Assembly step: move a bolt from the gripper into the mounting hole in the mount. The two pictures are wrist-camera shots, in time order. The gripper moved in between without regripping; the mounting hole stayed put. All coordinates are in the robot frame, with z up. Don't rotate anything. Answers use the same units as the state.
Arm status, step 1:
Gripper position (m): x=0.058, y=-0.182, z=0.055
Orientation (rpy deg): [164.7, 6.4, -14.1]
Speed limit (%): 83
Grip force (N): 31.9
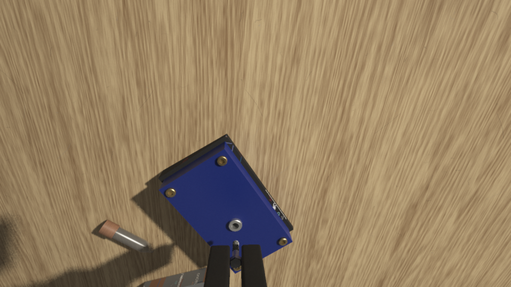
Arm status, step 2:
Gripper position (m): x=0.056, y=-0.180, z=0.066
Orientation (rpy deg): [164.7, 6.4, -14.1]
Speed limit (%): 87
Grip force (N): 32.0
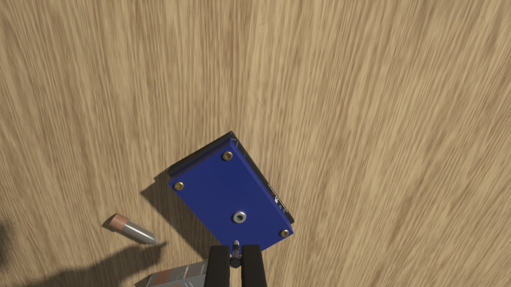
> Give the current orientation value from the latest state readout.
[164.7, 6.4, -14.1]
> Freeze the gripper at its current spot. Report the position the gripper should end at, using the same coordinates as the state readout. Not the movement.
x=0.056, y=-0.180, z=0.066
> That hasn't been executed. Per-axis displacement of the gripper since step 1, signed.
x=-0.002, y=0.002, z=0.011
